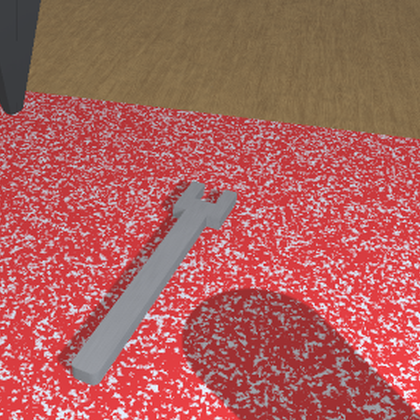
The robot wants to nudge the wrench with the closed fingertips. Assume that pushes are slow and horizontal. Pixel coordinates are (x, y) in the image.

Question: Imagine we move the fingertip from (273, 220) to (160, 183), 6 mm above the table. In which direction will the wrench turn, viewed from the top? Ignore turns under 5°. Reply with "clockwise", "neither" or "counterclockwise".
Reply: counterclockwise
